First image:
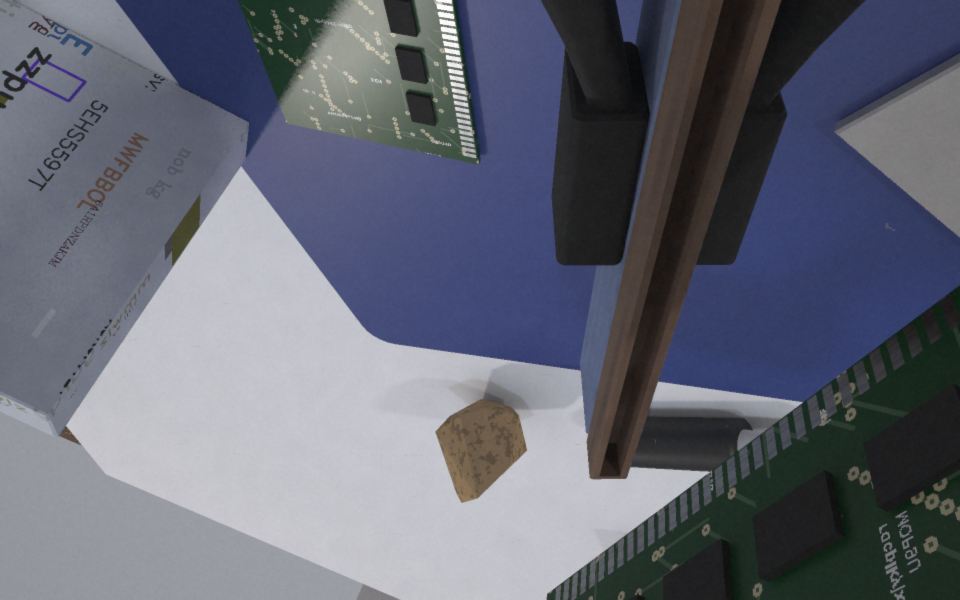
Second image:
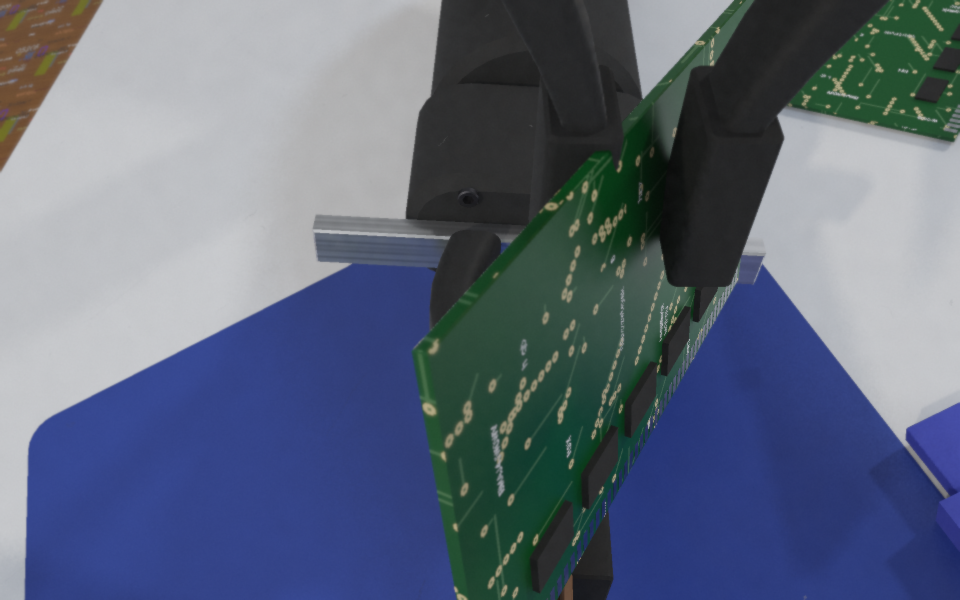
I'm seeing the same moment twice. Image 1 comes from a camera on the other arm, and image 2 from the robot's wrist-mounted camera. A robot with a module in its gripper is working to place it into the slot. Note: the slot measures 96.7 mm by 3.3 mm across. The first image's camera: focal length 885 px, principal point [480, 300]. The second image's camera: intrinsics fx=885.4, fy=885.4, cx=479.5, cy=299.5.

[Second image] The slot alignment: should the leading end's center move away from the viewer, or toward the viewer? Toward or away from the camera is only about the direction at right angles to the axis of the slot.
toward
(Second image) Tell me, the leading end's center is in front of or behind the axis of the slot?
behind
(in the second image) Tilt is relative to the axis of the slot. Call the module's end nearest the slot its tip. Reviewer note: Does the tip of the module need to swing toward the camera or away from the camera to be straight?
The tip needs to swing 9° away from the camera.
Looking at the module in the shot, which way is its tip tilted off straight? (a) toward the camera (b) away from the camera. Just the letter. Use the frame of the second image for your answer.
a
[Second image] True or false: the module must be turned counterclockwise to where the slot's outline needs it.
True
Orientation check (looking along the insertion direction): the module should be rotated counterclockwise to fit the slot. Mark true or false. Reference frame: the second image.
True
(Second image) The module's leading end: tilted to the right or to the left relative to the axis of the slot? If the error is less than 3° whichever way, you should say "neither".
right
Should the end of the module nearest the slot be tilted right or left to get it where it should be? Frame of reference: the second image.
left
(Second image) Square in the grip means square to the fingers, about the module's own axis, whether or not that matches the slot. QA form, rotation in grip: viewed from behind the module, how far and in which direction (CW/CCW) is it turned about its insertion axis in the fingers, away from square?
31° CW
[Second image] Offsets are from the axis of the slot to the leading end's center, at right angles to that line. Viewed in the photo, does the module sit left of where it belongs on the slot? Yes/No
No
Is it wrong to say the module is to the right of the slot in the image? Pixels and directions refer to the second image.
No
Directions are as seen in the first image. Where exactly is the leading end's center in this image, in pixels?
[806, 405]
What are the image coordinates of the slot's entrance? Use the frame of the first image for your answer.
[658, 303]
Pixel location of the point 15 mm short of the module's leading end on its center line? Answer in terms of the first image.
[830, 536]
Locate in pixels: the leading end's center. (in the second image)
[637, 448]
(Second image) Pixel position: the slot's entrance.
[552, 536]
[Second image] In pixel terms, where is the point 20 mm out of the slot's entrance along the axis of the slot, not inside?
[567, 476]
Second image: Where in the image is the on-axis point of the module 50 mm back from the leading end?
[645, 161]
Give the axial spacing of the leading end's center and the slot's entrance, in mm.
17 mm
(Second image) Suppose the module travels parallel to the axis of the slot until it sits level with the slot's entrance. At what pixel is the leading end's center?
[618, 501]
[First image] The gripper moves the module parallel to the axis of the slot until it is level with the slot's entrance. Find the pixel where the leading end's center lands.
[771, 266]
